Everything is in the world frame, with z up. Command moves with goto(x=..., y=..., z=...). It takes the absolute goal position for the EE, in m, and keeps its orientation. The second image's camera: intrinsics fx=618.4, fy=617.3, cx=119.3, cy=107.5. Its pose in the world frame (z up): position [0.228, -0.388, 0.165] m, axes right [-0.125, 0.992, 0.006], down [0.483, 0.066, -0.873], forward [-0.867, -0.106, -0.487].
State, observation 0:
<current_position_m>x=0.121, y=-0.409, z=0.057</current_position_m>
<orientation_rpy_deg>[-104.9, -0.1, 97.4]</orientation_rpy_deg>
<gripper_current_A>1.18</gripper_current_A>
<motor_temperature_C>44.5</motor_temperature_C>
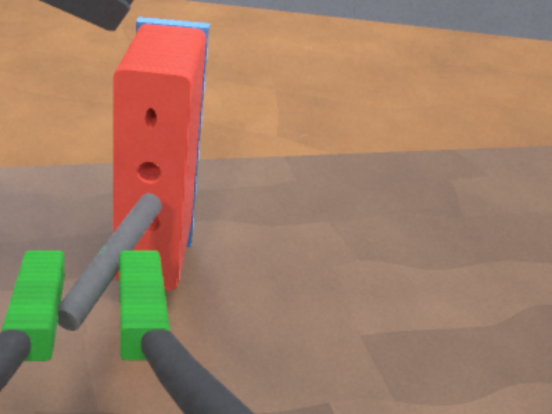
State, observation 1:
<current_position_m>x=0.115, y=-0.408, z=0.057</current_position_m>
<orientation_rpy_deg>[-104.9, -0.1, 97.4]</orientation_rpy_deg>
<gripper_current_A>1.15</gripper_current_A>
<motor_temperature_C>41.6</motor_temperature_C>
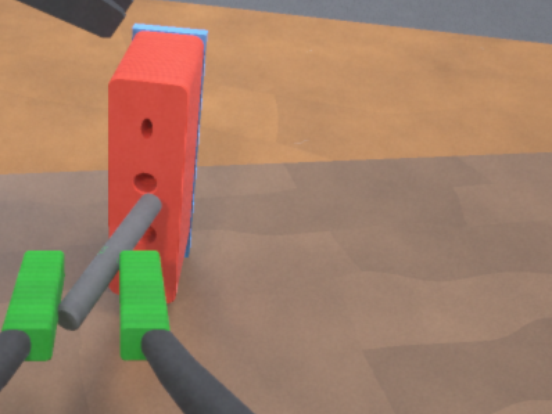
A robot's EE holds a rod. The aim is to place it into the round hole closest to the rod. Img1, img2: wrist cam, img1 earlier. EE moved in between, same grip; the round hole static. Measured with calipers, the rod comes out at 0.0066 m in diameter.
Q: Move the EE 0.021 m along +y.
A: goto(x=0.115, y=-0.387, z=0.057)
